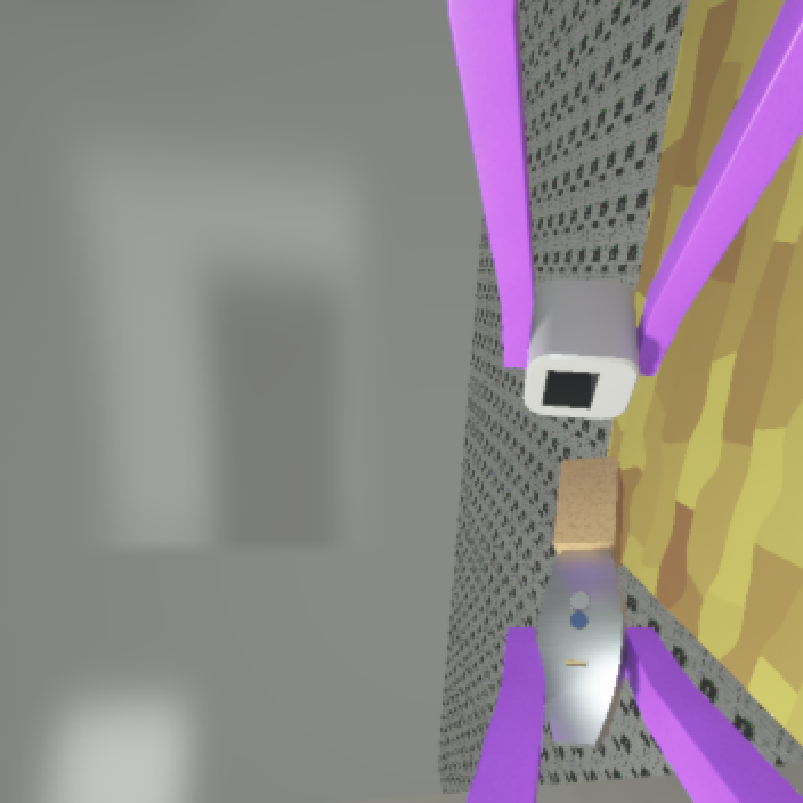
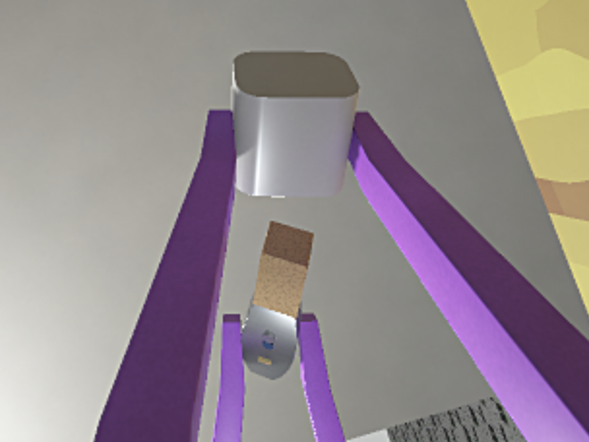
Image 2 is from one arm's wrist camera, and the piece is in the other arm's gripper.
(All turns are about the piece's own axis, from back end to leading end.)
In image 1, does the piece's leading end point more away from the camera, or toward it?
Away
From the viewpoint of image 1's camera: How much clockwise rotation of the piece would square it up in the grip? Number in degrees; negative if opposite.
17.4
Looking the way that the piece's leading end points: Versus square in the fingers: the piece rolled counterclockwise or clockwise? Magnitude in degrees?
17.4 deg counterclockwise
